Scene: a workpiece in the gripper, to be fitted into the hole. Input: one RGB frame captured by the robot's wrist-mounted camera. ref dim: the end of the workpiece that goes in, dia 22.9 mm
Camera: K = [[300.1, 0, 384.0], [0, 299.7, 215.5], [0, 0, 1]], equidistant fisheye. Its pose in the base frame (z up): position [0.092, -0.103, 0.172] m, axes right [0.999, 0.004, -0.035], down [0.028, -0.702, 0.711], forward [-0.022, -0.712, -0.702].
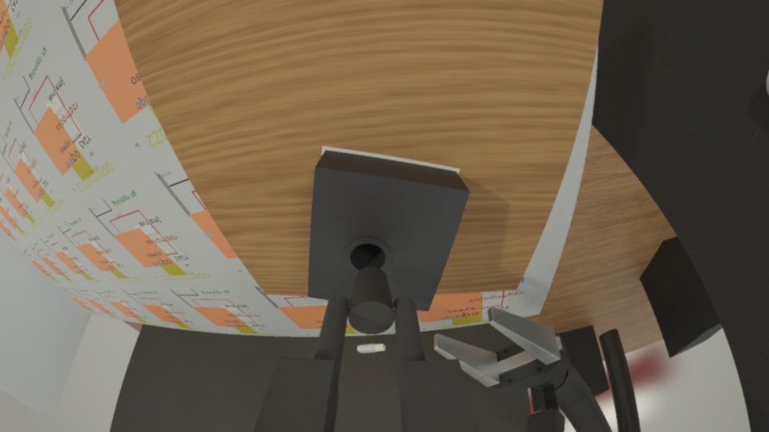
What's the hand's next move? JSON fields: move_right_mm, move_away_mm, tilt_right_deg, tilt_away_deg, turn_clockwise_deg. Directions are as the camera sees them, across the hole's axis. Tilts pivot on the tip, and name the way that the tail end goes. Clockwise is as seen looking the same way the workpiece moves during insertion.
{"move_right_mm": -2.7, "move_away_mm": -2.5, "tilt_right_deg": -1, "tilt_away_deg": 4, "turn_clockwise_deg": 0}

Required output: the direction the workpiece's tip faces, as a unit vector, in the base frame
[-0.06, -0.36, -0.93]

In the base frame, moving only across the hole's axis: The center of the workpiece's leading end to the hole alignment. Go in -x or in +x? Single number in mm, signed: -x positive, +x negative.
2.6

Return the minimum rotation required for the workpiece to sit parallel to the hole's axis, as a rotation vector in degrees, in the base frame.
[4, -1, 0]

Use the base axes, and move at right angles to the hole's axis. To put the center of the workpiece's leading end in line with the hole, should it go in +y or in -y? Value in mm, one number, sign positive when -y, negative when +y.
-2.5
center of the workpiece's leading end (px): [371, 279]
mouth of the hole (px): [367, 258]
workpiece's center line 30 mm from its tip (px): [371, 312]
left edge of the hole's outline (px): [350, 257]
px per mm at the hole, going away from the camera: 1.2
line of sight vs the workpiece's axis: 36°
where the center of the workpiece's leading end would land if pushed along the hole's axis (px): [371, 261]
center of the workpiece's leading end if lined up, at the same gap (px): [366, 276]
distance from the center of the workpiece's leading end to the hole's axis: 3.7 mm
